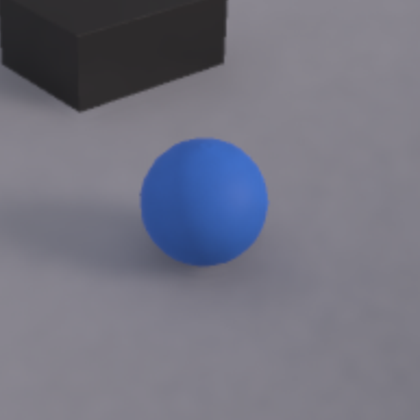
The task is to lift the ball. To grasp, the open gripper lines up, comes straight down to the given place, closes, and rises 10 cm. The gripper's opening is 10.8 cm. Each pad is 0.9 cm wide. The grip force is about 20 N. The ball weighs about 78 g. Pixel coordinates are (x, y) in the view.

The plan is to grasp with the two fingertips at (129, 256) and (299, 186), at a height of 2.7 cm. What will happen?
It's held firmly, and lifts cleanly.
